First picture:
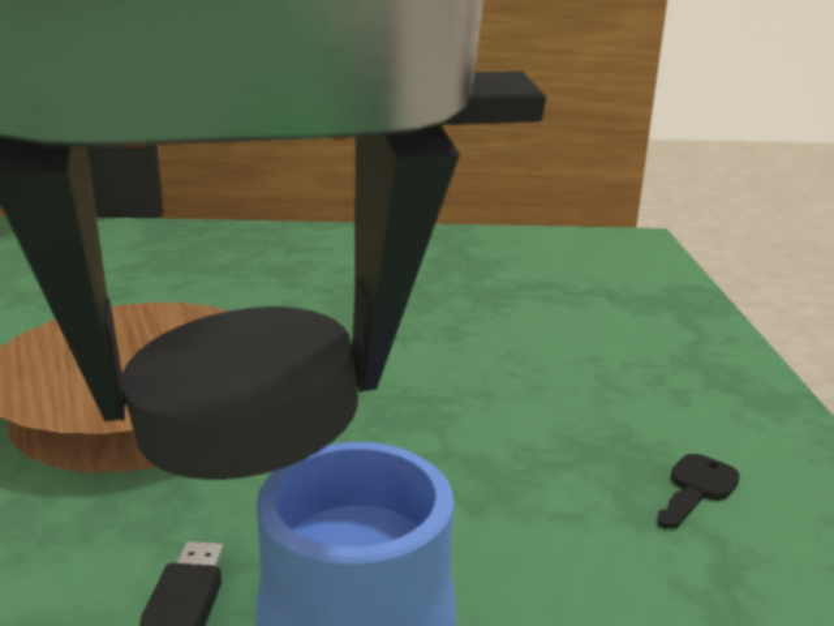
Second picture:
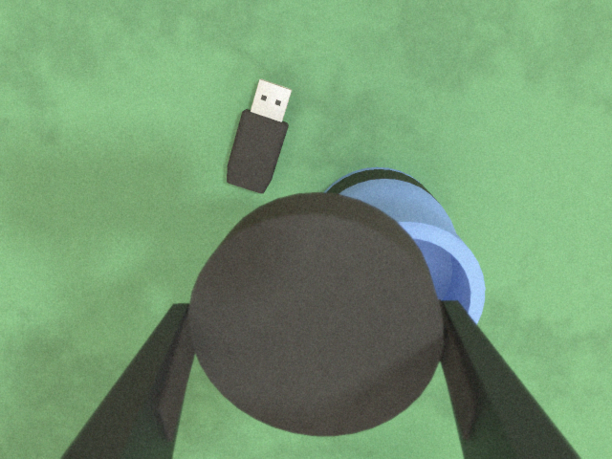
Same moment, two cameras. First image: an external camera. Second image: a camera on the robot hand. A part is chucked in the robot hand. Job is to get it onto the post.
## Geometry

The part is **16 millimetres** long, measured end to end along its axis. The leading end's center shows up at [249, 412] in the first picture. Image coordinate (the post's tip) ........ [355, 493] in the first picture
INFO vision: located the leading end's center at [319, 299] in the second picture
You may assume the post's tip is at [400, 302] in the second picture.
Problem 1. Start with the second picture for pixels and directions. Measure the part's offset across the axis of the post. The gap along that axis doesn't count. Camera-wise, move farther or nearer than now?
Farther
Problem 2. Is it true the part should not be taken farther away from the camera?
No
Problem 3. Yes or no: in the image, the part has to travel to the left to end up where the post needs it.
No
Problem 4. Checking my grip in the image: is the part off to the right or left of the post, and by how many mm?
Left, 20 mm
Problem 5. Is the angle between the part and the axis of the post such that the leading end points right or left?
right
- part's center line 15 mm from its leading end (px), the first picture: [238, 358]
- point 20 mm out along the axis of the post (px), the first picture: [355, 423]
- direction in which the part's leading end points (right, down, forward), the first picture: [0.08, 0.90, 0.44]
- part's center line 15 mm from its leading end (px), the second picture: [312, 333]
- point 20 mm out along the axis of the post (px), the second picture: [415, 342]
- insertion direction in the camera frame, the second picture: [0.01, -0.34, 0.94]
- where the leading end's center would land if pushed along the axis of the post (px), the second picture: [318, 265]
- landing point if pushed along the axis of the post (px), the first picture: [253, 479]
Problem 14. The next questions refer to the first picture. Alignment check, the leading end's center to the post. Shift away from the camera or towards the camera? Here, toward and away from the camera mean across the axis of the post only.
towards
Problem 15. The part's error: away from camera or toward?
Away from the camera.
